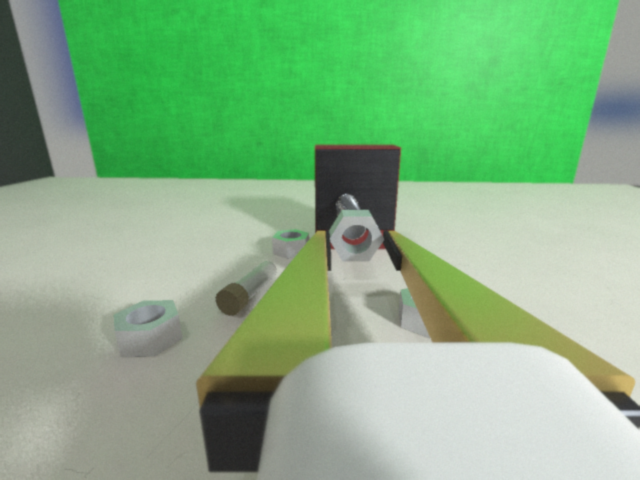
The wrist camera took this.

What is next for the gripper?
It's lined up and straight, so slide it straight on.
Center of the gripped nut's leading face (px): (354, 231)
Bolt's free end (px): (353, 227)
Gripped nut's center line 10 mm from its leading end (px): (356, 237)
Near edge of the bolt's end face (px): (349, 216)
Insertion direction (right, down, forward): [0.00, -0.34, 0.94]
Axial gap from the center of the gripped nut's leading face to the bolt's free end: 7 mm
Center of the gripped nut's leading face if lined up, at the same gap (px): (354, 231)
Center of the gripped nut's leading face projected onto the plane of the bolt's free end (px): (353, 227)
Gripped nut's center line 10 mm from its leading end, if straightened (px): (356, 237)
